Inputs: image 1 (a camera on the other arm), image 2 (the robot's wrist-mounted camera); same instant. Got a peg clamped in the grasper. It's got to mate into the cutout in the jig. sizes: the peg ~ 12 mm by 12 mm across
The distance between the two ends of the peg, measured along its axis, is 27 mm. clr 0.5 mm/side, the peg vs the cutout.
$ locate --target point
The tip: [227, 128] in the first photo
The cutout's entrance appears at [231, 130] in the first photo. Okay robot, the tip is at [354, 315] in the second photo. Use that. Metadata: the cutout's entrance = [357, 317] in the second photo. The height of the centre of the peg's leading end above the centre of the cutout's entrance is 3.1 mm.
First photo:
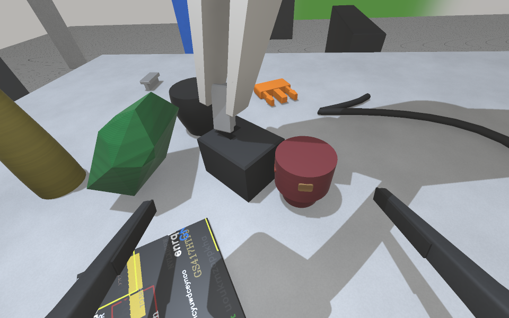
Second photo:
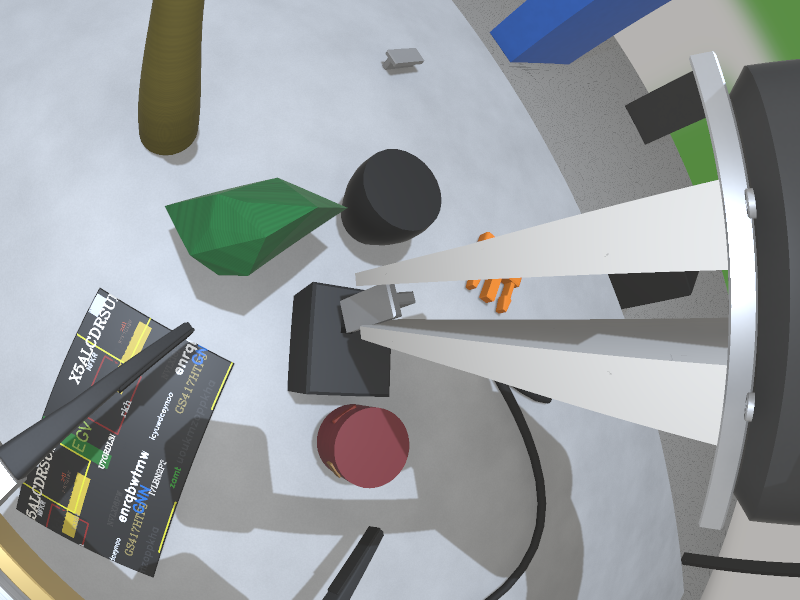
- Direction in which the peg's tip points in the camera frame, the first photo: [-0.02, 0.87, 0.49]
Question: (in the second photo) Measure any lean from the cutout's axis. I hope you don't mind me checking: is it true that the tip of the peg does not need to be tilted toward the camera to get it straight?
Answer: Yes
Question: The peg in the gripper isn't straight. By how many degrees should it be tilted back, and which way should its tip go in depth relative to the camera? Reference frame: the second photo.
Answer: 14.9°, tip away from the camera
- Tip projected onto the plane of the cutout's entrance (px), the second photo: [351, 317]
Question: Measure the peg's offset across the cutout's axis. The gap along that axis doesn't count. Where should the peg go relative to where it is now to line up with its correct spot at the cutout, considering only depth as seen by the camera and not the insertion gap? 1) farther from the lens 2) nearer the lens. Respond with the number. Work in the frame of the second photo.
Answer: 1
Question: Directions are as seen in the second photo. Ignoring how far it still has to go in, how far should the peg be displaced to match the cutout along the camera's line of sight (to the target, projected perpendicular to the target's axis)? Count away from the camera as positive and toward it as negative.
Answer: +2.2 mm
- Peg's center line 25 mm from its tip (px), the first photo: [225, 86]
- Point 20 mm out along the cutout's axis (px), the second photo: [380, 309]
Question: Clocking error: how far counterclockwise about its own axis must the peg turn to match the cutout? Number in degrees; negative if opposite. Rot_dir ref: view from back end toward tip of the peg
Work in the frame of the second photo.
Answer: -14.9
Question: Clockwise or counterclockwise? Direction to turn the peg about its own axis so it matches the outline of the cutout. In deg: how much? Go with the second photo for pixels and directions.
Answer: Clockwise, 14.9°
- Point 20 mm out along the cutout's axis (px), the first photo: [226, 102]
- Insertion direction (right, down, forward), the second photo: [-0.50, 0.18, 0.85]
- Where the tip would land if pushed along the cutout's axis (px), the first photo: [228, 132]
